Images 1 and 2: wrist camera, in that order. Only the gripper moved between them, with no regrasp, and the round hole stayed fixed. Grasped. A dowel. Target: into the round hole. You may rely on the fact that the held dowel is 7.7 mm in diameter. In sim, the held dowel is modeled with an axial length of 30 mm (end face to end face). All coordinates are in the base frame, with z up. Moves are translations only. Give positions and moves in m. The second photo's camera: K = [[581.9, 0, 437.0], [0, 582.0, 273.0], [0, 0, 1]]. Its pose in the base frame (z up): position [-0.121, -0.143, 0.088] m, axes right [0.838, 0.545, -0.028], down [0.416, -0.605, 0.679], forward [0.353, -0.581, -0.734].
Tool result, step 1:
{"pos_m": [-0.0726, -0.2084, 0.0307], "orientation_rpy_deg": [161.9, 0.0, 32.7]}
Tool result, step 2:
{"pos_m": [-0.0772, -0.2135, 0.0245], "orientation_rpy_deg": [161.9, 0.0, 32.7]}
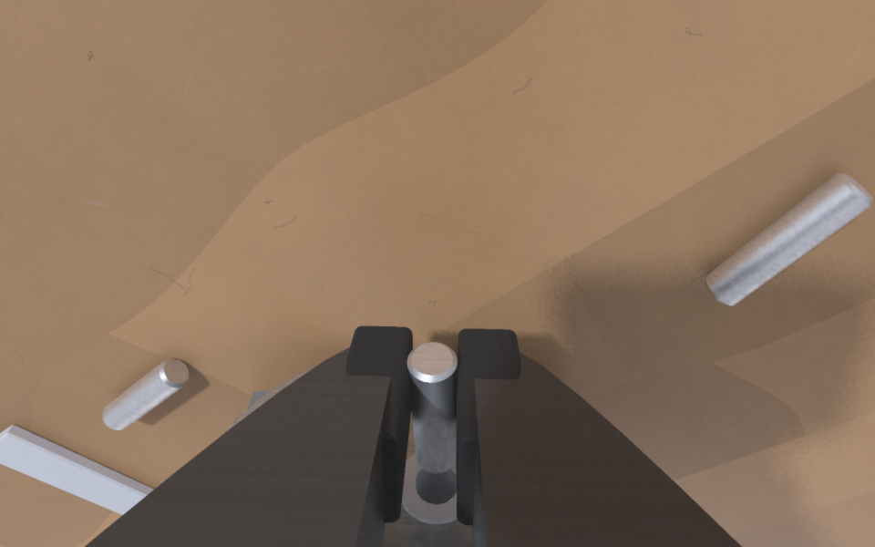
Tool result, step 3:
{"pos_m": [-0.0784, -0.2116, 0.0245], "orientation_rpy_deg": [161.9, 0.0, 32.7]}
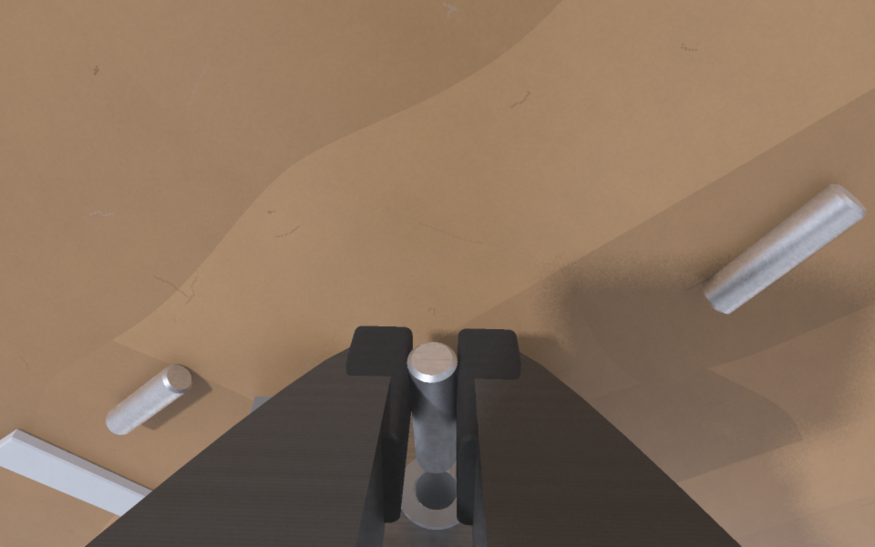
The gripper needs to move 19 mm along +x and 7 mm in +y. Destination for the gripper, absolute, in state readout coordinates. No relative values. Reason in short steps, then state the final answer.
Now at [-0.0784, -0.2116, 0.0245]
Move by [0.0190, 0.0070, 0.0000]
x: -0.0784 + 0.0190 = -0.0594
y: -0.2116 + 0.0070 = -0.2046
z: 0.0245 + 0.0000 = 0.0245
Answer: [-0.0594, -0.2046, 0.0245]
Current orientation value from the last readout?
[161.9, 0.0, 32.7]
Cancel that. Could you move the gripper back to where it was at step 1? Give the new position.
[-0.0726, -0.2084, 0.0307]
